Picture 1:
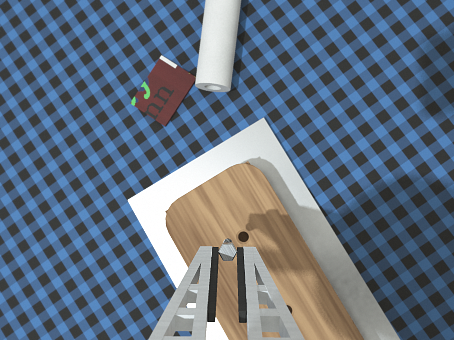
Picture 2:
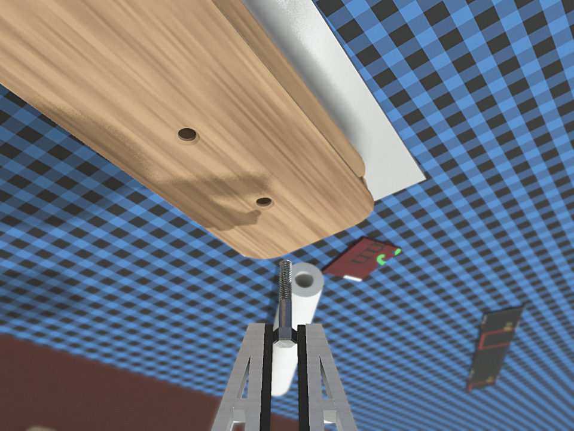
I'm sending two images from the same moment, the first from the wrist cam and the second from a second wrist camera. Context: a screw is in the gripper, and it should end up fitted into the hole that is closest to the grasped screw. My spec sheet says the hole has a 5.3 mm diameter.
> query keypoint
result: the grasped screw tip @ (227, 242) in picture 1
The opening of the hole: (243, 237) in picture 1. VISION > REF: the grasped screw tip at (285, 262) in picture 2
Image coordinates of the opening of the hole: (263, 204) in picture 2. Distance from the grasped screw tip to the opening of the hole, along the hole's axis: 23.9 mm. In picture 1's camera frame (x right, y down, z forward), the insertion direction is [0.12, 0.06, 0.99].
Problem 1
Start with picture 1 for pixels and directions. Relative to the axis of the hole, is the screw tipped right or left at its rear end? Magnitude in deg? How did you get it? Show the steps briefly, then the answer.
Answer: Leading end at (227, 242)
20 mm back along its center line: (227, 249)
If it were straight, that would be at (221, 248)
The difference has a component of 6.0 px right
At about 2.59 px/mm, that's 6.0 / 2.59 = 2.3 mm
Its rear end leans asin(2.3 / 20) = 7° that way, so its leading end points left
Answer: Right, 7 degrees
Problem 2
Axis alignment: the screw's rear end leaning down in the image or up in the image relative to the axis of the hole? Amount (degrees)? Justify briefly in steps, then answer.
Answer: Leading end at (227, 242)
20 mm back along its center line: (227, 249)
If it were straight, that would be at (221, 248)
The difference has a component of 0.8 px down in the image
At about 2.63 px/mm, that's 0.8 / 2.63 = 0.3 mm
Its rear end leans asin(0.3 / 20) = 1° that way, so its leading end points up in the image
Answer: Down, 1 degree
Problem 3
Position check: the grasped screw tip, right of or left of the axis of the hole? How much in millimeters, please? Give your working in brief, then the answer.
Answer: Leading end at (227, 242), hole at (243, 237)
Gap along the axis ≈ 23.9 mm
Pushed straight in, it lands at (233, 237)
Its miss has a component of 9.8 px left
Scale that way ≈ 2.06 px/mm
Offset = 9.8 / 2.06 = 4.8 mm
Answer: Left, 4.8 mm
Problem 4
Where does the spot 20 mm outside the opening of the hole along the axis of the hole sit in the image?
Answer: (239, 241)
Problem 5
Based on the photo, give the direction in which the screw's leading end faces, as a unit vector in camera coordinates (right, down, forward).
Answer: [0.00, 0.04, 1.00]
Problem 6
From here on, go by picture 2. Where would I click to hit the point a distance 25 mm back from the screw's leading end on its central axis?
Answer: (285, 337)
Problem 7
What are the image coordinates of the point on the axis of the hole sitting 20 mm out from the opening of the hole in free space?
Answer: (269, 254)
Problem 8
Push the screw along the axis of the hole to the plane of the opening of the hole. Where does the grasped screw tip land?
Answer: (277, 202)
